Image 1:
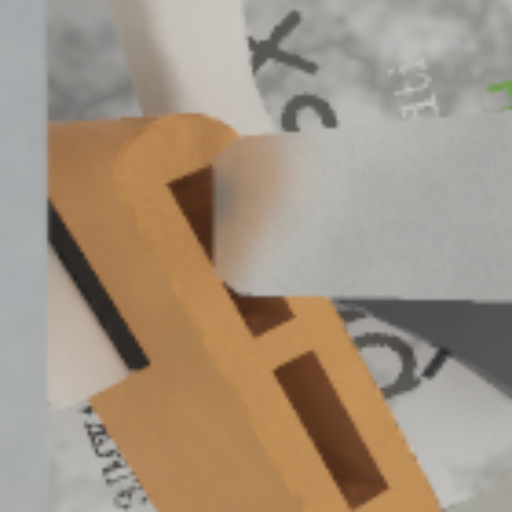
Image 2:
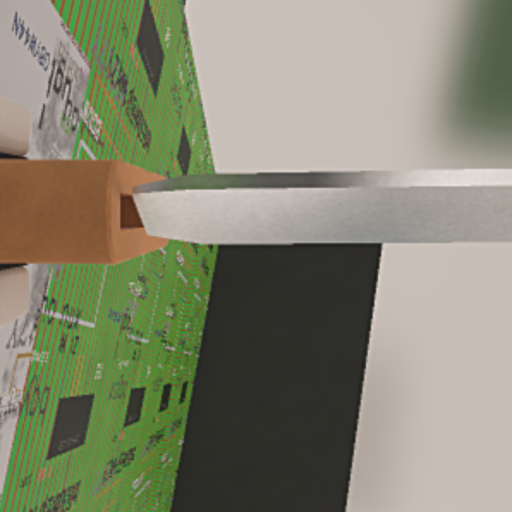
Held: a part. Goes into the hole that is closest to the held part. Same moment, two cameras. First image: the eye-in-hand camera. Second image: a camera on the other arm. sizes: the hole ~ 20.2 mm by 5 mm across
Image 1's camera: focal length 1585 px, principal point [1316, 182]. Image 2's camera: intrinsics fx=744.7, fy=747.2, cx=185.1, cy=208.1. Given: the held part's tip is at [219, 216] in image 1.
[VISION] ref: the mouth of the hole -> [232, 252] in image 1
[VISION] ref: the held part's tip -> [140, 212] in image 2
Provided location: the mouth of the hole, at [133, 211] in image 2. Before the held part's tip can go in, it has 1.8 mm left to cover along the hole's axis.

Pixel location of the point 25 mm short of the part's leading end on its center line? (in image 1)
[325, 212]

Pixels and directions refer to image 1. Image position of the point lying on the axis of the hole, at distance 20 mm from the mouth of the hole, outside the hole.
[314, 255]

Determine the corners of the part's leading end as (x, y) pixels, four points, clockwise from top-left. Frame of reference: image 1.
[212, 158], [224, 158], [226, 274], [214, 275]

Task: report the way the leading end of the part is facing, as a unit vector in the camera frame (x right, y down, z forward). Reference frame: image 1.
[-0.83, 0.03, 0.56]

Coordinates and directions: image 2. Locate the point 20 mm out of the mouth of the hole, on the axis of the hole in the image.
[269, 212]

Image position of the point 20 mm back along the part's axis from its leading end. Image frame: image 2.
[283, 210]

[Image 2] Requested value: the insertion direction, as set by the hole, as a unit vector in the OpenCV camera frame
[-0.99, 0.00, 0.10]

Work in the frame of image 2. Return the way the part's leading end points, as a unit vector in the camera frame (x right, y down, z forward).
[-0.99, 0.01, 0.12]

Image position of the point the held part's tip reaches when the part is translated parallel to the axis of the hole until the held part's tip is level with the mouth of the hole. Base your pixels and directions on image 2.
[127, 211]

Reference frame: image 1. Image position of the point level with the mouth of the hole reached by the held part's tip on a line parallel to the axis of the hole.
[212, 216]

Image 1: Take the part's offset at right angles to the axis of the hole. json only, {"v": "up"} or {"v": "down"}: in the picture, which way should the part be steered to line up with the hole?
{"v": "down"}

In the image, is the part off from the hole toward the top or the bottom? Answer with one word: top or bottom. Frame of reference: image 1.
top

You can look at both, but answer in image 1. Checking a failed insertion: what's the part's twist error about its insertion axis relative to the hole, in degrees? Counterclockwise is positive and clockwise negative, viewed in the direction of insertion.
-26°

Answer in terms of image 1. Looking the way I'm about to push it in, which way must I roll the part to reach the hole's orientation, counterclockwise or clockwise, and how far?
Counterclockwise, 26°.

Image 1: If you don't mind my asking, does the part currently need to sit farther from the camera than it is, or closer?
farther
